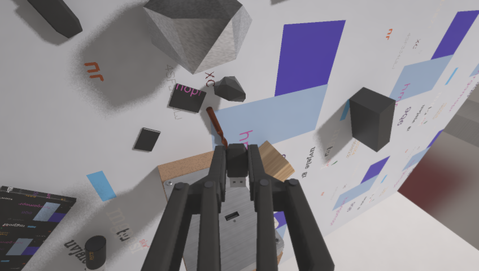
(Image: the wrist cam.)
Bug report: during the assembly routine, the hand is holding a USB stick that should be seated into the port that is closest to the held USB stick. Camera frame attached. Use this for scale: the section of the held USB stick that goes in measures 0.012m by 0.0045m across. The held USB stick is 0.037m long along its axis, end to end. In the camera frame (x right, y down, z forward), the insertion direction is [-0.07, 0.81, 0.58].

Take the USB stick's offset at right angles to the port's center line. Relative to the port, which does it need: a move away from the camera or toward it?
toward
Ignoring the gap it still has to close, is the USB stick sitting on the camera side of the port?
No
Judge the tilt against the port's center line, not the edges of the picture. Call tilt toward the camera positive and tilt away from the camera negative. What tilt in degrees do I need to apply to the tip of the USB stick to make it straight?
-3°
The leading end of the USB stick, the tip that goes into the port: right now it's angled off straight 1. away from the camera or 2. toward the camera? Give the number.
2
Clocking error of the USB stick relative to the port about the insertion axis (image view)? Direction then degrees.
CW 27 deg
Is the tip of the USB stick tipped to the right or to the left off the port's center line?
right
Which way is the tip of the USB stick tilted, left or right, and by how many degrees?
Right, 6 degrees
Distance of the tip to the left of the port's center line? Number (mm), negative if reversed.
-2.7
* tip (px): (238, 185)
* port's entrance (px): (232, 216)
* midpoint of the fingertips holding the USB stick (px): (236, 154)
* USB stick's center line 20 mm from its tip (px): (237, 165)
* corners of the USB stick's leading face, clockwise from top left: (230, 183), (245, 182), (246, 187), (230, 187)
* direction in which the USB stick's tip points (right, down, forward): [0.03, 0.85, 0.53]
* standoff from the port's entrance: 36.6 mm
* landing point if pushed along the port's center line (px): (235, 213)
